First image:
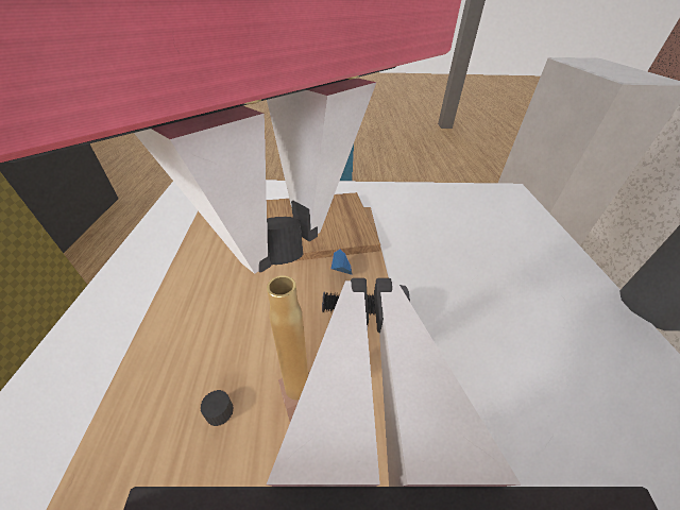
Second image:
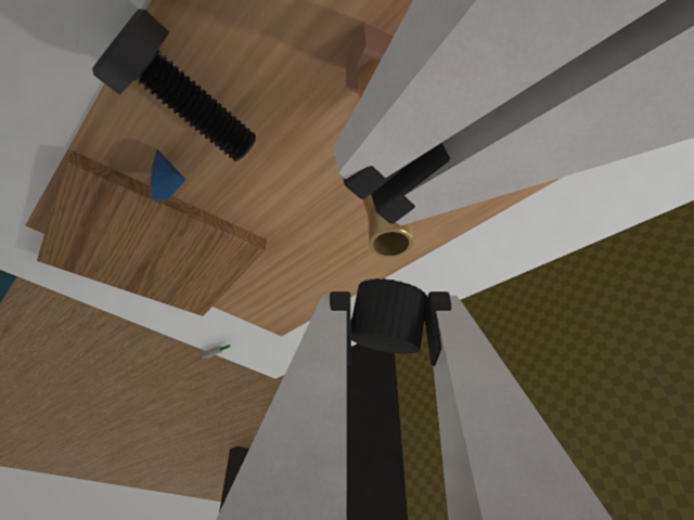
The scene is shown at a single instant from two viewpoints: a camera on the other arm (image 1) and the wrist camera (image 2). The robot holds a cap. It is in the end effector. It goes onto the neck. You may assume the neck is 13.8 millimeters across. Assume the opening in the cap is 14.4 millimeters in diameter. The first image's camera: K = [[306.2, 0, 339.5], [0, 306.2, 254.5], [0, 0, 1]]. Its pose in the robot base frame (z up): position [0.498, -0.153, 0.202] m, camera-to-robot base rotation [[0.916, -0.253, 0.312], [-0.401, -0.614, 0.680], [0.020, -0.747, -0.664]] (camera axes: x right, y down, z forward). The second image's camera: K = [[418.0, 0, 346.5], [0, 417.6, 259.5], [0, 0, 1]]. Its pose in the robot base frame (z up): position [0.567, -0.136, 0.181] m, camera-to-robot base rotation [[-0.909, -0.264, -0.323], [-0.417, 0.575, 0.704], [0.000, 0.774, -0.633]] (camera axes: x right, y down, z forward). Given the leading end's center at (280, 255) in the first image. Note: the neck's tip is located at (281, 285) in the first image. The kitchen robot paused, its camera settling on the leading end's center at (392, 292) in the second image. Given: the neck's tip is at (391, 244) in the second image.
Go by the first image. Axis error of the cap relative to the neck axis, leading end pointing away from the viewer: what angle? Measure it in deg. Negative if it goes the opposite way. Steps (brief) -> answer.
If it were straight, the cap would be seen about 49° from end-on
It's seen about 69° from end-on
Its rear end leans 69 - 49 = 20° away from the viewer, so its leading end points toward the viewer
=> -20
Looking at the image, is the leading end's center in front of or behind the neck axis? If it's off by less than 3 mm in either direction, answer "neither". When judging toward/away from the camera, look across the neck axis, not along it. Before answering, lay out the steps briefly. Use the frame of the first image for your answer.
The first image: leading end at (280, 255), neck at (281, 285)
The second image: leading end at (392, 292), neck at (391, 244)
Let g be the gap along the axis, d the offset away from the first image's camera, and s the offset to the right in the first image
s ≈ 1.6 mm
In the first image it looks 12.7 mm out along the axis: 0.69 g + 0.73 d - 0.01 s = 12.7
In the second image it looks -0.8 mm across the axis (right is positive): -0.67 d - 0.74 s = -0.8
Solving: g = 19.0 mm, d = -0.6 mm
=> neither
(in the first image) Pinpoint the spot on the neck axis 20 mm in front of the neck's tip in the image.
(276, 253)
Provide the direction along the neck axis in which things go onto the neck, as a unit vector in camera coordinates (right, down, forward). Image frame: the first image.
[-0.02, 0.75, 0.66]
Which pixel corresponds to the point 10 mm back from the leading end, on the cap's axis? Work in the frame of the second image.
(386, 326)
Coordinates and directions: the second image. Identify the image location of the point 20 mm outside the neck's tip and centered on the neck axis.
(395, 297)
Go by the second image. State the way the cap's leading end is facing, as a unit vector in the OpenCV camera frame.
[0.20, -0.90, 0.38]
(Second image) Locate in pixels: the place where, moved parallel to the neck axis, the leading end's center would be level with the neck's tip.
(388, 241)
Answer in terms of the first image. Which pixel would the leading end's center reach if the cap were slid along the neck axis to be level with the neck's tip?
(285, 286)
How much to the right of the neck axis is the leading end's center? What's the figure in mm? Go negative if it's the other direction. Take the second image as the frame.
-0.8
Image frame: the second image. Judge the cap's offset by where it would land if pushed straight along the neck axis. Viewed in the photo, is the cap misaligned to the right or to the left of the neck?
Left
